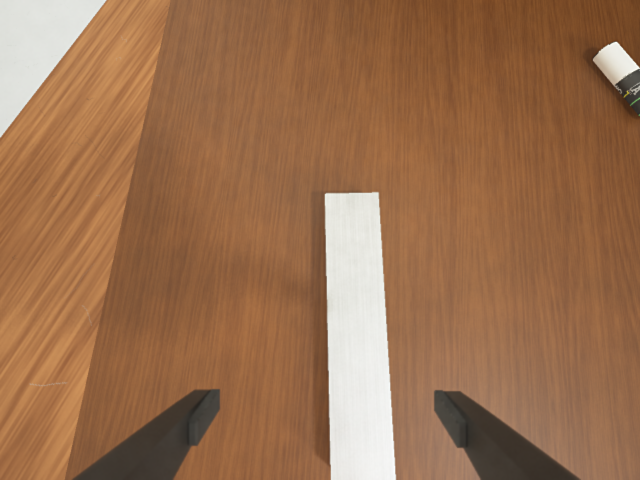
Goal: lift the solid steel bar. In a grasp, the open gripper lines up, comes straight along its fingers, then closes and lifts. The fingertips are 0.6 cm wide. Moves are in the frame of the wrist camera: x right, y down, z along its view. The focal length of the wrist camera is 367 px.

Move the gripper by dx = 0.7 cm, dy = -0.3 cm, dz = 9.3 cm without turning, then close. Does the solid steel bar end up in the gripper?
Yes

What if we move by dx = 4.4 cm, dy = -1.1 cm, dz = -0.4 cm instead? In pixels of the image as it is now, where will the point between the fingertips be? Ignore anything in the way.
(487, 365)

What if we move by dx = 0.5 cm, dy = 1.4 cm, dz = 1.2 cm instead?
(342, 428)
